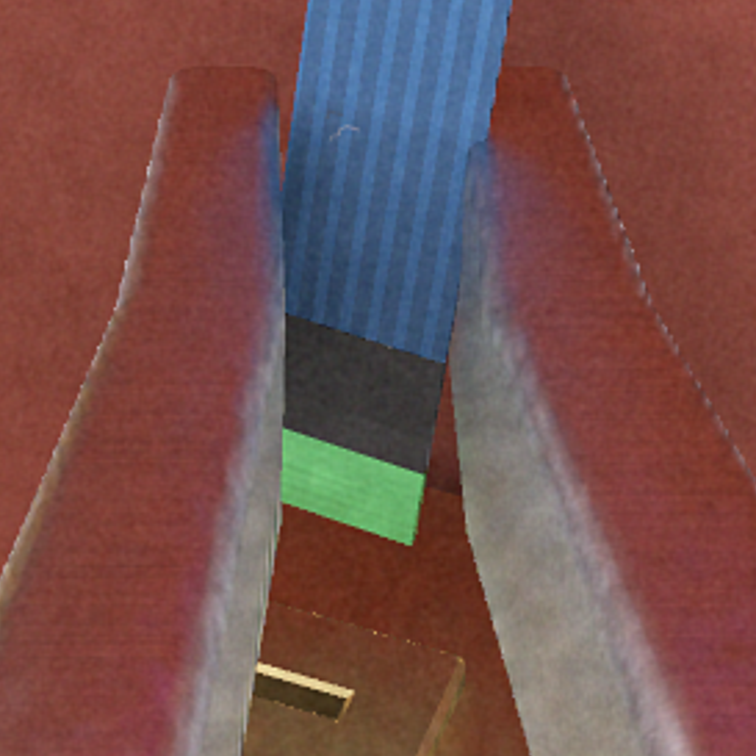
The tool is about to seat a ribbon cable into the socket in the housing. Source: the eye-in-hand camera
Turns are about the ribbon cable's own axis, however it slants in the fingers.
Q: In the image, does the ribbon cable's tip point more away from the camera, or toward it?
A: Away
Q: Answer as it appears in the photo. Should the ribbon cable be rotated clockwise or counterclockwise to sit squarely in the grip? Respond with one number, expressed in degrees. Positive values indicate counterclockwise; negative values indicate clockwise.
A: 24
